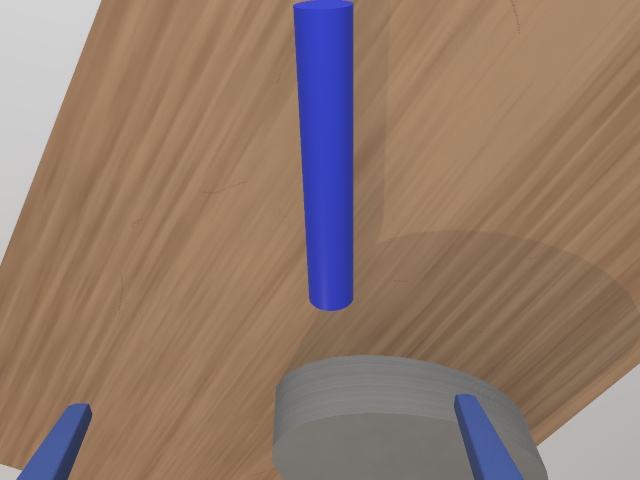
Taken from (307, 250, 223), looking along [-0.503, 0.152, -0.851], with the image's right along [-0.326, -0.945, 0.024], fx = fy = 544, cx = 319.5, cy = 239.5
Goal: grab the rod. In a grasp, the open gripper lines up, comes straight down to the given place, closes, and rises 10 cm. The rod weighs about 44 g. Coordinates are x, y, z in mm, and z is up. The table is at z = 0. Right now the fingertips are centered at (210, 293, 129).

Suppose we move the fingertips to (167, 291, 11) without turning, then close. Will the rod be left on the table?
No.

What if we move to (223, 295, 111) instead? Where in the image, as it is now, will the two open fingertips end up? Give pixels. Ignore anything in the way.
(78, 326) and (419, 318)

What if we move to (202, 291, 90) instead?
(150, 325) and (435, 319)

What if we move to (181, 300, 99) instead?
(151, 399) and (428, 392)

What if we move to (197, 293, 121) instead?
(125, 417) and (457, 409)

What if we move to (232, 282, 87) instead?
(134, 236) and (443, 230)
